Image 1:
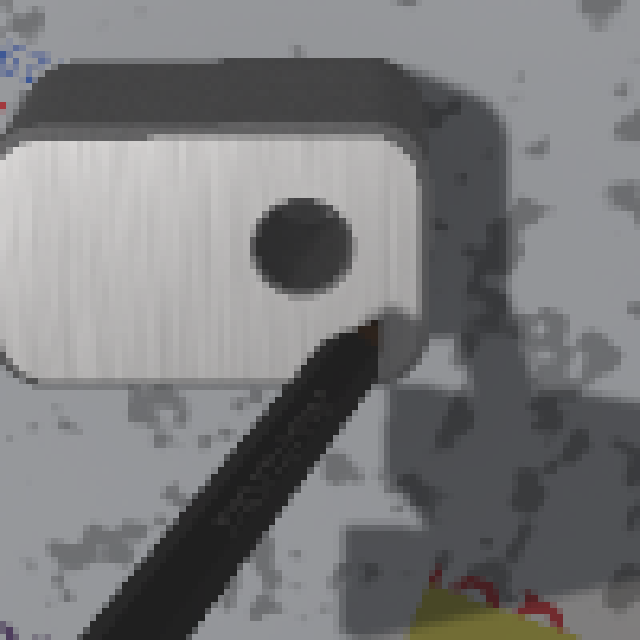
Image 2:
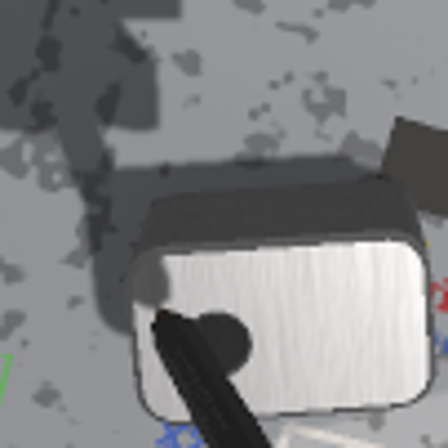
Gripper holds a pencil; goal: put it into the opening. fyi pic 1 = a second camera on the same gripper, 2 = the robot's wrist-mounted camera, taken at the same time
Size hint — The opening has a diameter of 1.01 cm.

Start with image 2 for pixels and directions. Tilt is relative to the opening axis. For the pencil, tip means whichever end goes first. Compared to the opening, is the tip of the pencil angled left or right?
Left.
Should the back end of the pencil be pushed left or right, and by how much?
Left, 13°
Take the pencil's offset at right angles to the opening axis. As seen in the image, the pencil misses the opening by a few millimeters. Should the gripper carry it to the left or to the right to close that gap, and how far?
To the right, 10.1 mm
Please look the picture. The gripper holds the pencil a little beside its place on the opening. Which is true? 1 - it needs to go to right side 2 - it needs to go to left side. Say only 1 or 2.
1
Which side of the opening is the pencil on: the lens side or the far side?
the lens side
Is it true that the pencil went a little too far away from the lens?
No
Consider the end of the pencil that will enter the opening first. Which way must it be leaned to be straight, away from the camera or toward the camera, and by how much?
Toward the camera, 5°
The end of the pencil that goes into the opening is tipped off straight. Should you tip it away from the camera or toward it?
toward
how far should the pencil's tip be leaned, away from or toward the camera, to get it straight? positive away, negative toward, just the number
-5°
